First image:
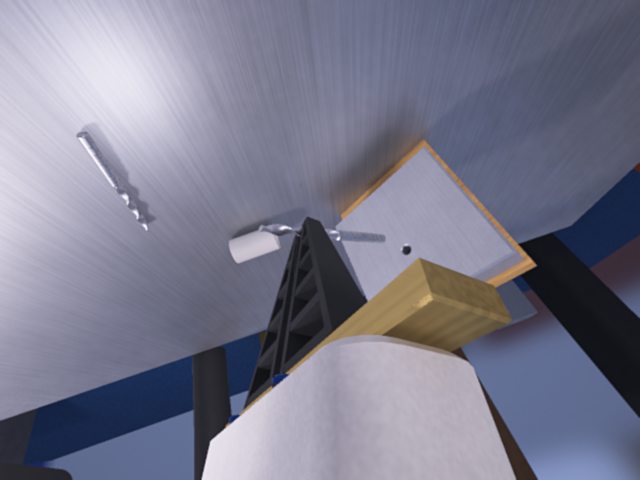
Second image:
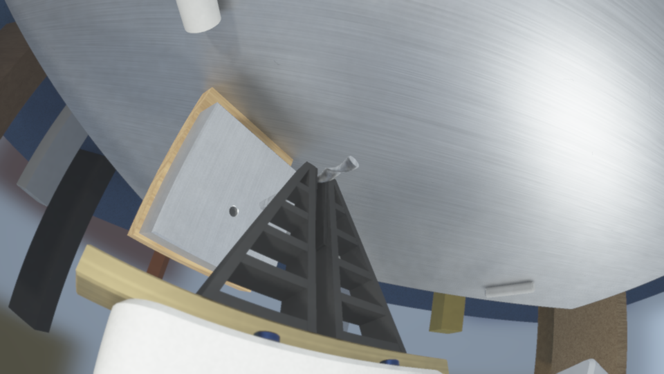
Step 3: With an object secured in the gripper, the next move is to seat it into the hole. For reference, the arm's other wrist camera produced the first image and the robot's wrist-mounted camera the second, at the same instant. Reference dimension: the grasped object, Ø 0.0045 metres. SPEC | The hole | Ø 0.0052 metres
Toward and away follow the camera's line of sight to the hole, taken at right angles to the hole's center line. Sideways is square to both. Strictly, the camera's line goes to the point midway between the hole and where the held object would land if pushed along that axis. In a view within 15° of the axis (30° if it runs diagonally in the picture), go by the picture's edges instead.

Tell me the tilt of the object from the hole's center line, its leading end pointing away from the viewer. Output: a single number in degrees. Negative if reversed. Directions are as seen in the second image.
+13.1
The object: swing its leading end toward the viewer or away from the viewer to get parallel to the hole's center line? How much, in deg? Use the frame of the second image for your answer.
toward, 13.1°
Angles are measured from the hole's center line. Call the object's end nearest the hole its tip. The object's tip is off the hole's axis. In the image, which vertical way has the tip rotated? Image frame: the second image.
Down
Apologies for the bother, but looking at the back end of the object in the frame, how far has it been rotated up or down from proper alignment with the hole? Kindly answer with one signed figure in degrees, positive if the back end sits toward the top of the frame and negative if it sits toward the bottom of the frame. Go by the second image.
+8.5°
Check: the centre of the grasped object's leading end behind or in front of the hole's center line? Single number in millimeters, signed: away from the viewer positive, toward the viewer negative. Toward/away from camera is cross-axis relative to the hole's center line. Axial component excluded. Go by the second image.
0
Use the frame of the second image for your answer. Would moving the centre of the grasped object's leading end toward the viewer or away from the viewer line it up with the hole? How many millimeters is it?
0 mm
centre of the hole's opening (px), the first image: (406, 249)
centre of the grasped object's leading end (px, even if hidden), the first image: (382, 238)
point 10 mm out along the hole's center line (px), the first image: (396, 245)
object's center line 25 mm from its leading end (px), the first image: (340, 235)
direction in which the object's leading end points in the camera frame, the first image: [0.84, 0.06, 0.53]
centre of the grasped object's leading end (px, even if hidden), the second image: (263, 205)
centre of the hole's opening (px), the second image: (233, 211)
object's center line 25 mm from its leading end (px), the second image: (292, 191)
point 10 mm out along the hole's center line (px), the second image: (246, 209)
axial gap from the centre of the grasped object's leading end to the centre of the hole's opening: 22 mm
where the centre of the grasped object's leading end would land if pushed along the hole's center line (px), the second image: (234, 210)
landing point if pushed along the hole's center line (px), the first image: (405, 248)
